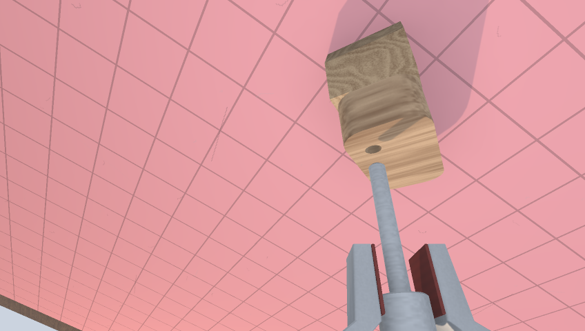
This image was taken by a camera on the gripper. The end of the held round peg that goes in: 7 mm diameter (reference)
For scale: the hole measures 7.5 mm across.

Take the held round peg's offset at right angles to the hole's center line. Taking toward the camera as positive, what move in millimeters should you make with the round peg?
-3.5 mm
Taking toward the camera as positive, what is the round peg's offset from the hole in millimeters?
3.5 mm
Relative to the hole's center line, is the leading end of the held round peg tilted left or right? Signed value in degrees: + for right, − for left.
1
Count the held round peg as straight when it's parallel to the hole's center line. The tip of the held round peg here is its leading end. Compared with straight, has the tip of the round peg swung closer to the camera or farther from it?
farther
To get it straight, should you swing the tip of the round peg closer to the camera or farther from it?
closer
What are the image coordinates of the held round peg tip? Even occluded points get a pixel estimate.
(376,165)
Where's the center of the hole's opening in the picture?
(373,149)
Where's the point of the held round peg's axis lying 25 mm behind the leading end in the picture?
(386,218)
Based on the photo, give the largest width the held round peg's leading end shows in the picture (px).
11
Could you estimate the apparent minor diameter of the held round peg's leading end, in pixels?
6
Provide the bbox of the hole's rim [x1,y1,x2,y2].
[365, 145, 381, 153]
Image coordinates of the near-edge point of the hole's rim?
(372,145)
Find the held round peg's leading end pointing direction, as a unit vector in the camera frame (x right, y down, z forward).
[0.01, -0.82, 0.57]
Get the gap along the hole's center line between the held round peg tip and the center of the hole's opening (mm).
10.1
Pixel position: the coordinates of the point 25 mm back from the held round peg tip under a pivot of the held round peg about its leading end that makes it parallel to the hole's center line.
(388,221)
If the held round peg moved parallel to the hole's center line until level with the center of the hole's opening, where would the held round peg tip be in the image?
(372,145)
